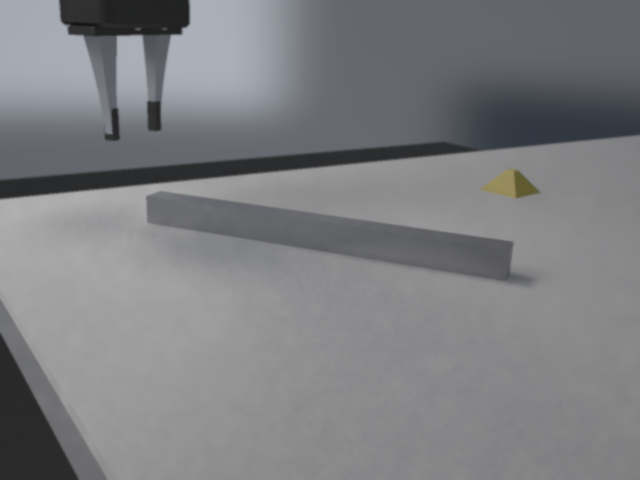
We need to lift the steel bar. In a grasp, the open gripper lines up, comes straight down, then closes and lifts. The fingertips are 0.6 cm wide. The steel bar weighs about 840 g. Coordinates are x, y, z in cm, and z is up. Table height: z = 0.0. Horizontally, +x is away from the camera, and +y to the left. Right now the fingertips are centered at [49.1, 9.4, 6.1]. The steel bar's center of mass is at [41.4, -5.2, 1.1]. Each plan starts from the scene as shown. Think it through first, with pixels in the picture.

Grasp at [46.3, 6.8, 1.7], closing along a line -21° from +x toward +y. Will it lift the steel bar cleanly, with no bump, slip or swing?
Open fingertips: [141, 207] and [177, 193]
Their height above the table: 1.7 cm
Way in: clear.
The fingers overlap it by 0.5 cm from their tips.
Width at the pads: 1.8 cm
Once gripped, the pads press on it head-on.
Weight: about 840 g
Center of mass: [315, 231], 12.9 cm horizontally from the middle of where it's gripped
That's more twist than the pads can resist.
Answer: No.

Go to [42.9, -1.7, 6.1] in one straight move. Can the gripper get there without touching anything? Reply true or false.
Path of the gripper's tip: [134, 135] to [269, 155]
Height above the table: 6.1 cm to 6.1 cm
Nothing is in the way.
Answer: true

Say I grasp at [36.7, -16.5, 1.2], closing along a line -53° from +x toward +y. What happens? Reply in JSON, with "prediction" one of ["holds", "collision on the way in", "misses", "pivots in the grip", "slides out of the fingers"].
Open fingertips: [465, 263] and [514, 251]
Their height above the table: 1.2 cm
Way in: clear.
The fingers overlap it by 0.9 cm from their tips.
Width at the pads: 2.6 cm
Once gripped, the pads press on it about 30° from head-on.
Weight: about 840 g
Center of mass: [315, 231], 12.4 cm horizontally from the middle of where it's gripped
That's more twist than the pads can resist.
Answer: {"prediction": "pivots in the grip"}

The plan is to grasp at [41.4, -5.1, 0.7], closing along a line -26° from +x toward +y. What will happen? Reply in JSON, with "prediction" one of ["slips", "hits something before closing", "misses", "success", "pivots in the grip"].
Open fingertips: [299, 245] and [329, 228]
Their height above the table: 0.7 cm
Way in: clear.
The fingers overlap it by 1.4 cm from their tips.
Width at the pads: 1.8 cm
Once gripped, the pads press on it head-on.
Weight: about 840 g
Center of mass: [315, 231], 0.0 cm horizontally from the middle of where it's gripped
The pads can hold that.
Answer: {"prediction": "success"}
